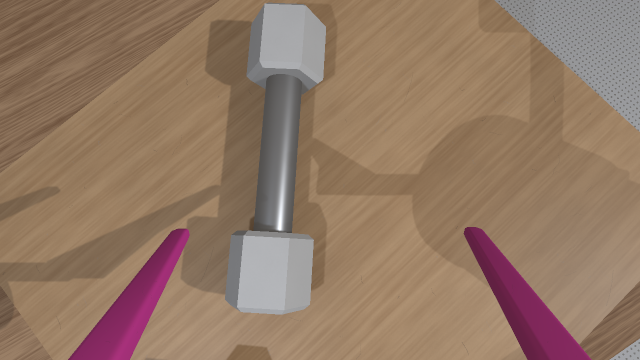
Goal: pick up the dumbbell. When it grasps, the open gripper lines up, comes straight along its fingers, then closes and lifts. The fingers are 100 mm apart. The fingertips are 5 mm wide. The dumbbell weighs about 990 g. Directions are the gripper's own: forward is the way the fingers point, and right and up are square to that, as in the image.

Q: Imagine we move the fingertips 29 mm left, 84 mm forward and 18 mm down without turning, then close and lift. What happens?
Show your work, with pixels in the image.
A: Open fingertips: [191, 168] and [360, 166]
Their height above the table: 42 mm
Way in: clear.
Between the pads: nothing. They close 8 mm short of it.
Answer: The fingers miss it, and close on air.
